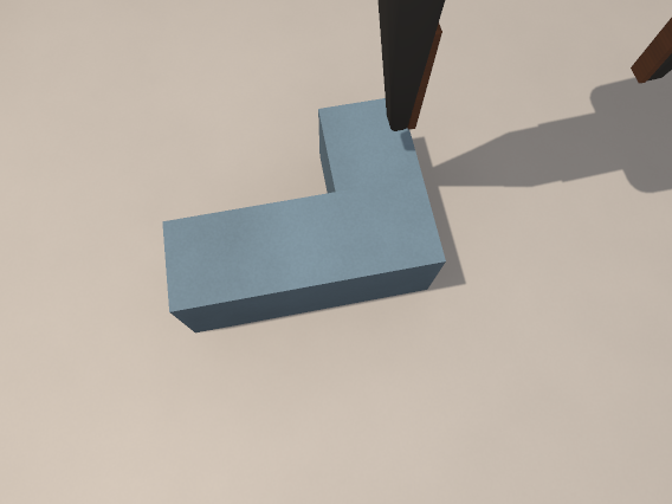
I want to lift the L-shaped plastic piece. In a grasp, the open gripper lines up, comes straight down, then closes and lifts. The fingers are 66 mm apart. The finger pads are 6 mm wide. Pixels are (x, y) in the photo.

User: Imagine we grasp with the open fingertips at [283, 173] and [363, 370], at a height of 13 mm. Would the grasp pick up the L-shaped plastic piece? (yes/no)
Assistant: yes
